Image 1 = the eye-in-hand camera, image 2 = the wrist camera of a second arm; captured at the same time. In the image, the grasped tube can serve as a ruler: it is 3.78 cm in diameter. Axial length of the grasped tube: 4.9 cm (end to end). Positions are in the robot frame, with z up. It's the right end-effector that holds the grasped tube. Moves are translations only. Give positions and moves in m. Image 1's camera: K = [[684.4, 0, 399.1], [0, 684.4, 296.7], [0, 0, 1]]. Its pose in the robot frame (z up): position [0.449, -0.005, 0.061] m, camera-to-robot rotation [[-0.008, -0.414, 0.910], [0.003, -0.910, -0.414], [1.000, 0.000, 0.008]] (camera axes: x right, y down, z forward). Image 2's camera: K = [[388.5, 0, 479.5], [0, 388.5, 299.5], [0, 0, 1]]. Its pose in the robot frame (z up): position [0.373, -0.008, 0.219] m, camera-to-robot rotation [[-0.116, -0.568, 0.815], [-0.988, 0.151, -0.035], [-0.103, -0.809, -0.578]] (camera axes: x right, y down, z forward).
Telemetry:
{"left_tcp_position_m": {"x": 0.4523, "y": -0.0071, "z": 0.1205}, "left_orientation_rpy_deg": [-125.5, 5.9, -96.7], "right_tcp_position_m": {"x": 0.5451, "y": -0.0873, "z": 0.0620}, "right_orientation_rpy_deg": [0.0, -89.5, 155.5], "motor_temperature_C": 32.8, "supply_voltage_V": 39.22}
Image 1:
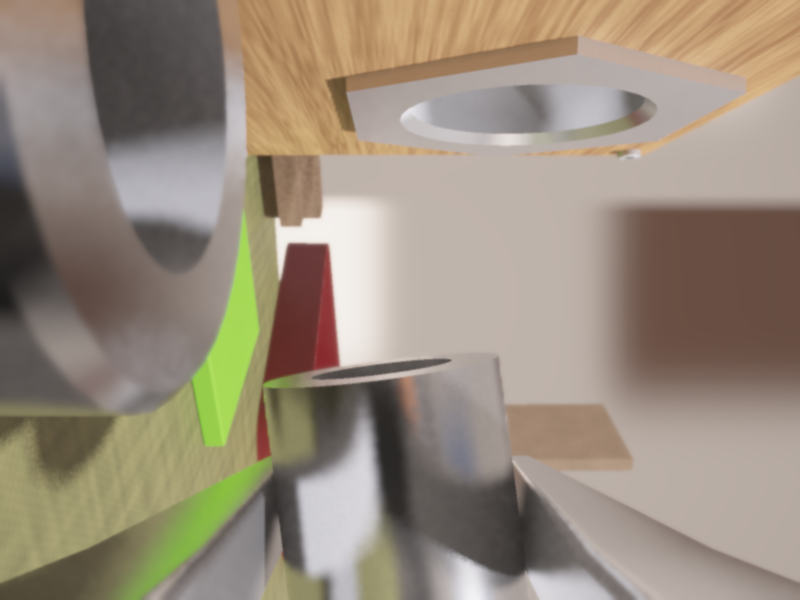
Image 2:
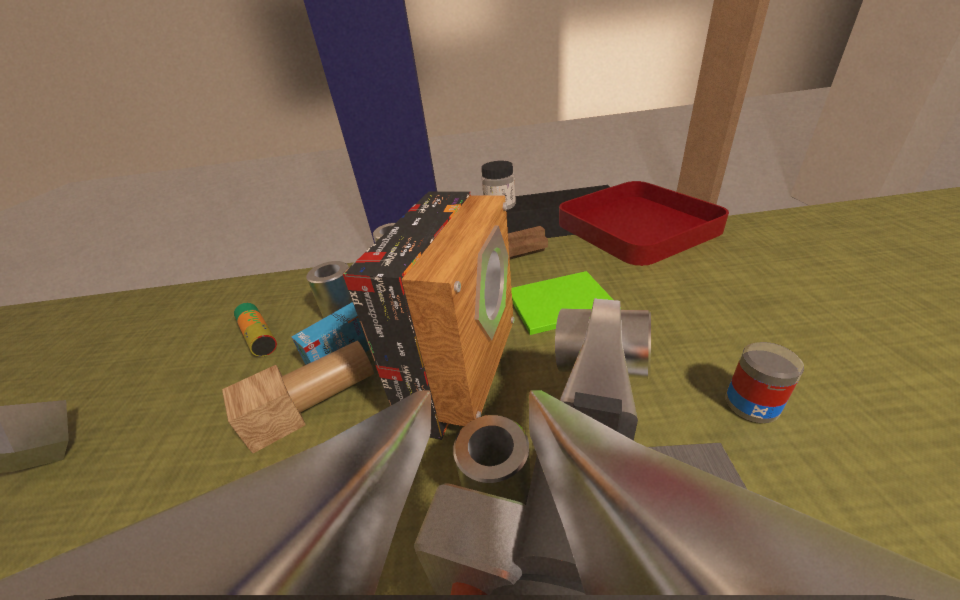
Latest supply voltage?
39.22 V
